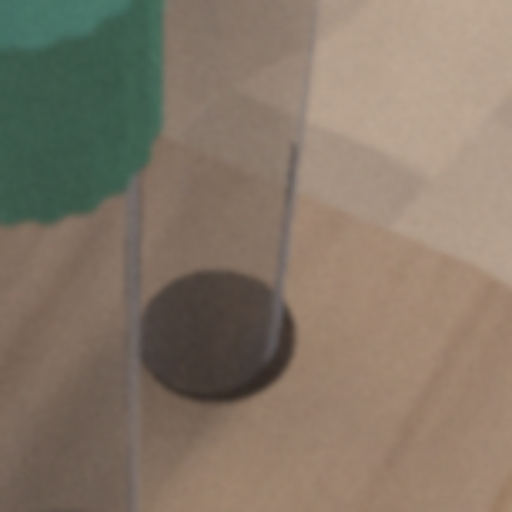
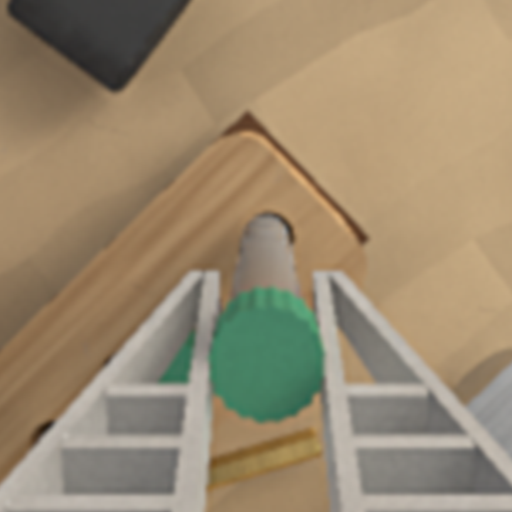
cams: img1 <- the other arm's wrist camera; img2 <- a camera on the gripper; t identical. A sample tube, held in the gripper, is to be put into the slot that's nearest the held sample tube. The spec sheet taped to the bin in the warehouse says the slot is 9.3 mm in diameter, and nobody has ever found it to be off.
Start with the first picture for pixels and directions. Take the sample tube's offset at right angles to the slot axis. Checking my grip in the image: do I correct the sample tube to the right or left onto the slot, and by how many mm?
Right, 1 mm
